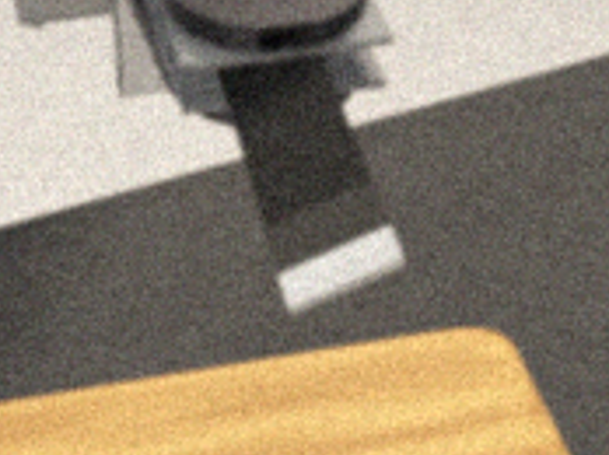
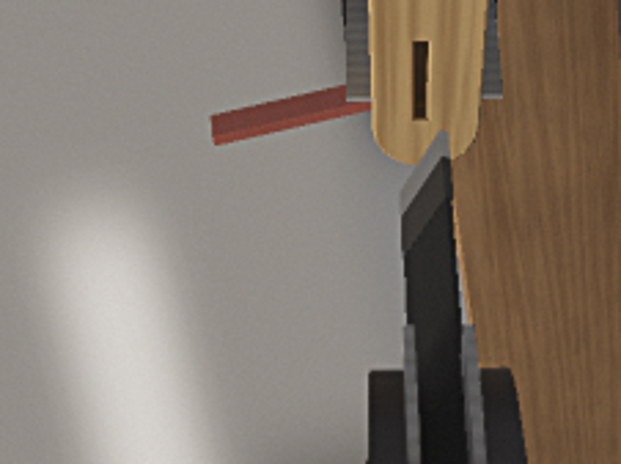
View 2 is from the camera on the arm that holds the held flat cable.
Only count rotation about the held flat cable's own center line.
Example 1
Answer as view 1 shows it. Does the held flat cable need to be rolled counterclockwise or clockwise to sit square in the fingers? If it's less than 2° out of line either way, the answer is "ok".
clockwise
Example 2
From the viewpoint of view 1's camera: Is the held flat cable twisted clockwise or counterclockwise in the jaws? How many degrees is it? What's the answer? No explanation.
counterclockwise, 24°
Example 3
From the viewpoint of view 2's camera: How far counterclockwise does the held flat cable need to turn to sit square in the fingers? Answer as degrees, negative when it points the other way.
24
